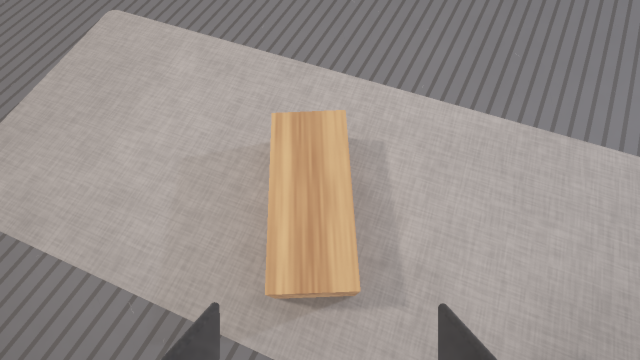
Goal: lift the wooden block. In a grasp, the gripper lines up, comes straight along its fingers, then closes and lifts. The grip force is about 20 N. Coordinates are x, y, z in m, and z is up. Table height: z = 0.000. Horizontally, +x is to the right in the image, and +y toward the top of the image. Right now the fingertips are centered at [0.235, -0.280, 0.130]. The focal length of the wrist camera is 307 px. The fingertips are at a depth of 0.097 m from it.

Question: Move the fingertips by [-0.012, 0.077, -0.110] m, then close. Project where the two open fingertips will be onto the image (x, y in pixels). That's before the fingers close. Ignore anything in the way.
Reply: [265, 210] and [357, 210]

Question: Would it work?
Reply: Yes
